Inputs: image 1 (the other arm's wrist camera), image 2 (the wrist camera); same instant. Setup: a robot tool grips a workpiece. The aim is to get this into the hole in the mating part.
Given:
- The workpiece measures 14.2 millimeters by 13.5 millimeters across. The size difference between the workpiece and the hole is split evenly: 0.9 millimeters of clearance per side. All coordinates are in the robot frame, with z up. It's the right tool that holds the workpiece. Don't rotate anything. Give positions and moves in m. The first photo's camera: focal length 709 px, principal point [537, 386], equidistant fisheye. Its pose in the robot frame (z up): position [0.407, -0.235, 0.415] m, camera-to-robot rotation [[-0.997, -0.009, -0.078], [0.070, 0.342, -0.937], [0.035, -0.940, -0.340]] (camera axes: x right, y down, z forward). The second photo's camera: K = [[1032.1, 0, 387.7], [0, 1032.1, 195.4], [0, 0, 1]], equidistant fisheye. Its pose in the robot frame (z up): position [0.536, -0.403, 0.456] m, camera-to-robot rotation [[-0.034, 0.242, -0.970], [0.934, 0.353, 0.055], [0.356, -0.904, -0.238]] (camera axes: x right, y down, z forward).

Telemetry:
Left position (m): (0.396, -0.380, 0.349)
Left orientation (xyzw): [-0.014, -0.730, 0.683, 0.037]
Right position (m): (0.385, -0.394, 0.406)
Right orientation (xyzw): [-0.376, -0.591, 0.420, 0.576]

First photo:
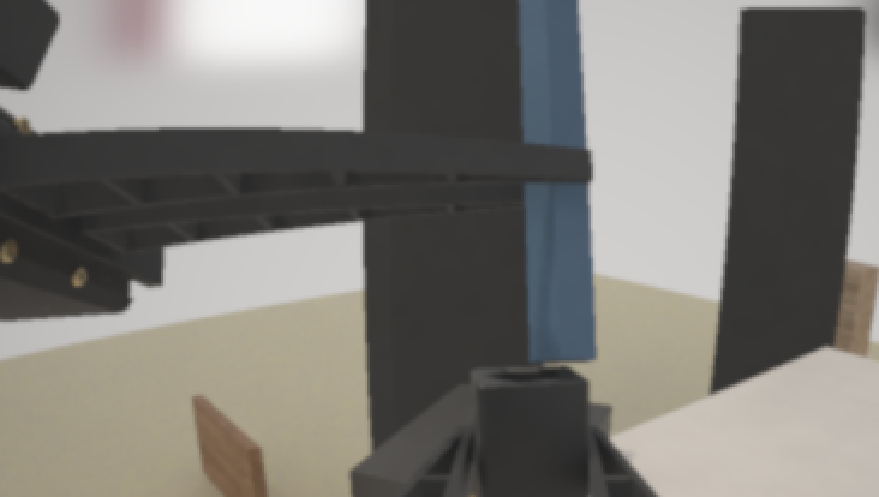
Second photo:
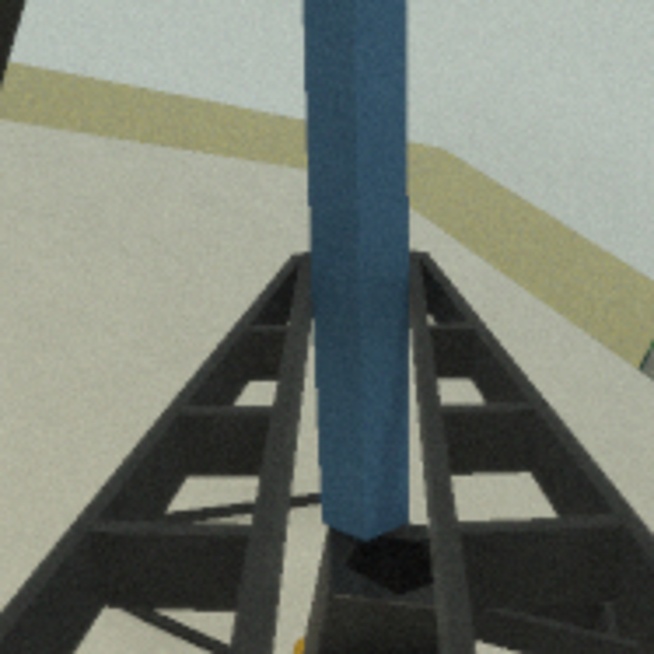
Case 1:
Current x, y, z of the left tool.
(0.396, -0.380, 0.349)
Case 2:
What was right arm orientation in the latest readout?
[-0.376, -0.591, 0.420, 0.576]
